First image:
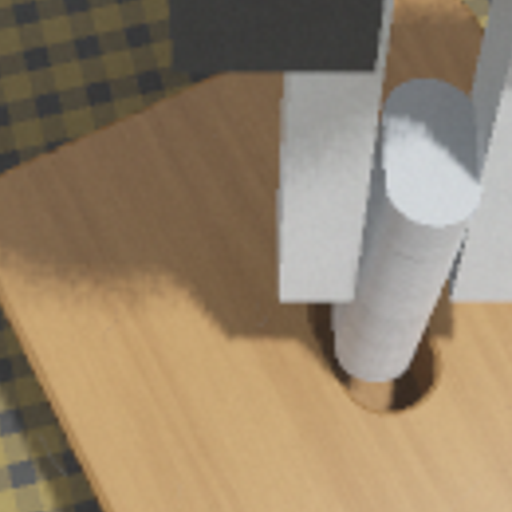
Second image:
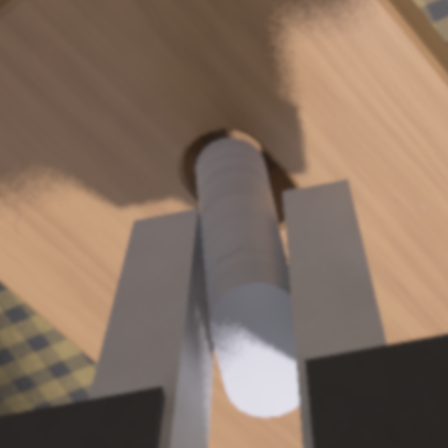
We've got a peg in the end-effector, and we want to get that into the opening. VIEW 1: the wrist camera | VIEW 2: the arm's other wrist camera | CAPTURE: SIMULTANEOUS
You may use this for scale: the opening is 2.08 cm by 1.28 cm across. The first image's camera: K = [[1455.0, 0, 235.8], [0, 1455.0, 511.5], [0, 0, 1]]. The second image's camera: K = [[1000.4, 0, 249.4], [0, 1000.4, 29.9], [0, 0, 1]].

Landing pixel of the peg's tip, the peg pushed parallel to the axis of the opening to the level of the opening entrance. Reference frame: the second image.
x=235, y=178
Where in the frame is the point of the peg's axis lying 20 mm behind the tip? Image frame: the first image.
x=400, y=240
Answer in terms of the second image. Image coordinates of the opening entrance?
x=240, y=184
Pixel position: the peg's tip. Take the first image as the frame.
x=372, y=318
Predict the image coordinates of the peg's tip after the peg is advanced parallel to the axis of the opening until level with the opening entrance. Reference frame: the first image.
x=369, y=328
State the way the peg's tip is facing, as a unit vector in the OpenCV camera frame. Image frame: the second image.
[-0.09, -0.31, 0.95]
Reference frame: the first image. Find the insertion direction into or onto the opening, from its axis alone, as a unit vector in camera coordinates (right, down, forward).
[0.00, 0.22, 0.98]
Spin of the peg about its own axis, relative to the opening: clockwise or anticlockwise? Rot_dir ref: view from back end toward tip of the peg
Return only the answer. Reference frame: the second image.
Clockwise
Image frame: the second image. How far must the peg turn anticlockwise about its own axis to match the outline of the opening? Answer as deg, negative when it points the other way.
27
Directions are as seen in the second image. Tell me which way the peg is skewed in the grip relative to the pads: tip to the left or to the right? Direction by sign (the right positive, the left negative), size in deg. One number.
-4
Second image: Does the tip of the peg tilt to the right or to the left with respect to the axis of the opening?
Left
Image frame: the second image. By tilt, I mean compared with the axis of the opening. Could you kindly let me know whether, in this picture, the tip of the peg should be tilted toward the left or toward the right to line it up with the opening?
The tip should be tilted toward the right.
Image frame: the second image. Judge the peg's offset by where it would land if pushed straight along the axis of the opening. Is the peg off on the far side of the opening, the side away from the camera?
No
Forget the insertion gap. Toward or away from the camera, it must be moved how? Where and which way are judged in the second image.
Away from the camera
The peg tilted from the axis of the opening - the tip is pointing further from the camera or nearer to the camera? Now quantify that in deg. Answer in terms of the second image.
8 degrees further
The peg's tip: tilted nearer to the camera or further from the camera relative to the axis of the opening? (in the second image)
Further
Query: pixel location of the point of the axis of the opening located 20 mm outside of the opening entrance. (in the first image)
x=389, y=282
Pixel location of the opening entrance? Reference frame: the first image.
x=374, y=338
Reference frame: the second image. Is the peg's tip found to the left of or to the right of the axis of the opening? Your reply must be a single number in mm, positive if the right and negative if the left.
-0.8
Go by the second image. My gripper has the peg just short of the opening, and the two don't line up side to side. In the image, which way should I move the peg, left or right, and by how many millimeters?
Right, 0.8 mm
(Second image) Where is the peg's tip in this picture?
x=236, y=192
